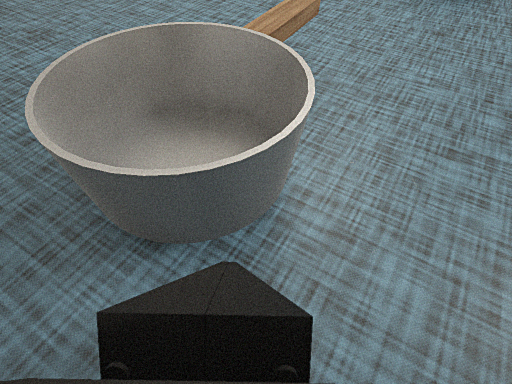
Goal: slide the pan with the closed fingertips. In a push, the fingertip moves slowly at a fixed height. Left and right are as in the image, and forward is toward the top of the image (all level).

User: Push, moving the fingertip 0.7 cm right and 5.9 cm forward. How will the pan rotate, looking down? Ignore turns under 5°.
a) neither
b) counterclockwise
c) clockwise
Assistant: b

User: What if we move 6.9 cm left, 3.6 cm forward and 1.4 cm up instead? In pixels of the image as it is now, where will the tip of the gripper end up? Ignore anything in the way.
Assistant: (79, 190)

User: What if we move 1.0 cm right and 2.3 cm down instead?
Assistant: (251, 300)

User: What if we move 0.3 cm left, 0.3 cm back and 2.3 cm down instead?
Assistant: (224, 306)

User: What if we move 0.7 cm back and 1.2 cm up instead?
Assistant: (226, 281)

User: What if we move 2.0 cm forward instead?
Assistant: (231, 237)

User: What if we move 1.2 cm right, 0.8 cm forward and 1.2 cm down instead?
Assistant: (257, 274)

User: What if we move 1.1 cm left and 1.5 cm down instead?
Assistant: (207, 293)
